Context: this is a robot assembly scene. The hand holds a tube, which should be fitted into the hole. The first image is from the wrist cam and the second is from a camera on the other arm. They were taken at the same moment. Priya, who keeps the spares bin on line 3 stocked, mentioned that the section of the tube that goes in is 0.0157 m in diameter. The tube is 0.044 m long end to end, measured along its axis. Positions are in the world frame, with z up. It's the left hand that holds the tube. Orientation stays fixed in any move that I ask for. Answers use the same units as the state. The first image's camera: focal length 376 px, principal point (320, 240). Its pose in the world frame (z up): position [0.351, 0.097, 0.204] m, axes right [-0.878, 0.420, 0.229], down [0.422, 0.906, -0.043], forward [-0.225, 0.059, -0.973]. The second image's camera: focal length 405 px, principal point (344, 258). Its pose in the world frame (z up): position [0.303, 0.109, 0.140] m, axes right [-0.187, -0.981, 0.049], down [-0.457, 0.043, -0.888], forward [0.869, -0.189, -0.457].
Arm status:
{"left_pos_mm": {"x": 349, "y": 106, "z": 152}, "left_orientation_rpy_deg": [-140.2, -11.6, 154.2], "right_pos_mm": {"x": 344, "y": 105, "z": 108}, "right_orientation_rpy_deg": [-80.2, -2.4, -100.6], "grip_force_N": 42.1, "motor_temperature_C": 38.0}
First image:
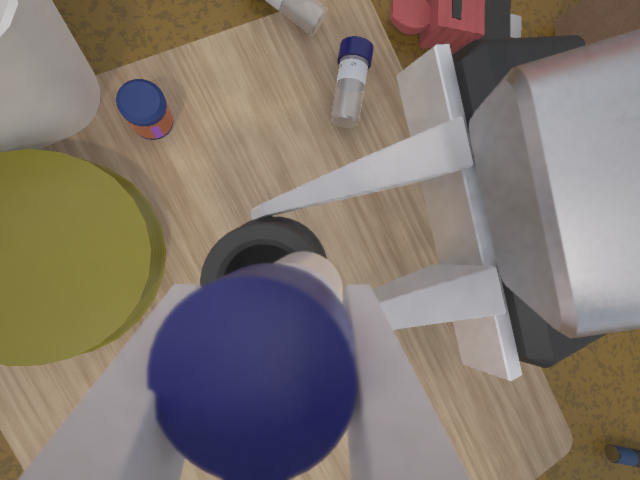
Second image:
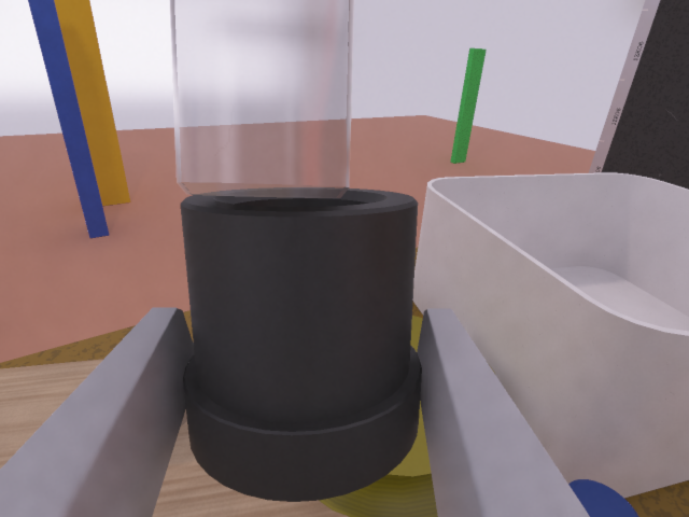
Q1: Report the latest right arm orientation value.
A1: [-80.2, -2.4, -100.6]
